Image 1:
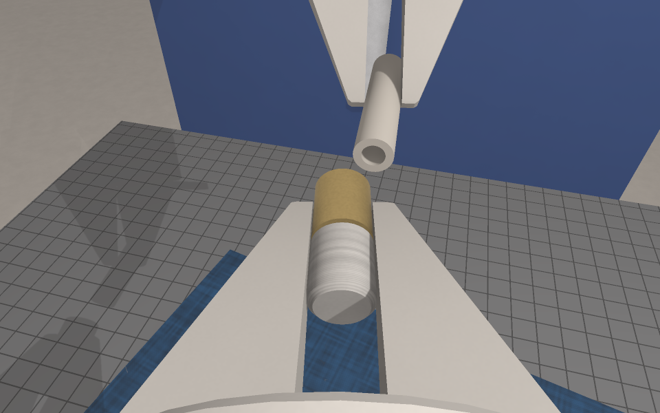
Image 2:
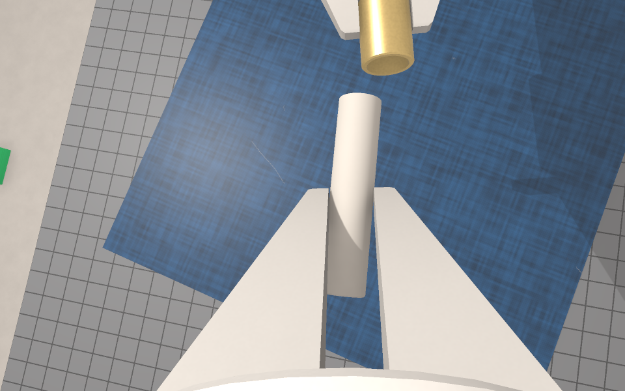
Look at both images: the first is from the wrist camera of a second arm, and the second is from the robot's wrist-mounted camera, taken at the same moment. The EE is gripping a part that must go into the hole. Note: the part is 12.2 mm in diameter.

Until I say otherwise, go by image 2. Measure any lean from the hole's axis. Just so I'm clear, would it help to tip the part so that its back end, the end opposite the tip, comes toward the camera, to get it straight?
No
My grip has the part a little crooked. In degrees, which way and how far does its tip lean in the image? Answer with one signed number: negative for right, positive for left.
-9°
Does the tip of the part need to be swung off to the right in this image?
No.
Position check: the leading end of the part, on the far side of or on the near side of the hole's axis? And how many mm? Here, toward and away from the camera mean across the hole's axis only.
Near side, 4.0 mm
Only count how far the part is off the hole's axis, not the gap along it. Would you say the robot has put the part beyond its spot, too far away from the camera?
No
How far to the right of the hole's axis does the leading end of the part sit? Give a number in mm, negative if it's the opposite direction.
-8.7
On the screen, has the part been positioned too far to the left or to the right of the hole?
It has been positioned too far to the left.
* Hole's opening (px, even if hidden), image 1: x=342, y=189
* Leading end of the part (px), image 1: x=373, y=155
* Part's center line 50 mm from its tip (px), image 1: x=387, y=74
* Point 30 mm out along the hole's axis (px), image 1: x=343, y=130
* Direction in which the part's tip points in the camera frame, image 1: [-0.17, 0.68, -0.71]
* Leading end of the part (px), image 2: x=360, y=100
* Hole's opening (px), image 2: x=387, y=65
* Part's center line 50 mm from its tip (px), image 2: x=344, y=276
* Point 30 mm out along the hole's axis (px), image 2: x=395, y=164
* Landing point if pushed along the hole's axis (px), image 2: x=357, y=63
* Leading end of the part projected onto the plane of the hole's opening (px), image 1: x=375, y=180
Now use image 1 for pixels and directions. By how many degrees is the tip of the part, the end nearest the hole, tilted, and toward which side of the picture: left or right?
9° to the left
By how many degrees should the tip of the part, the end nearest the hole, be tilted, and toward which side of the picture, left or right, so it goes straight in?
9° to the right
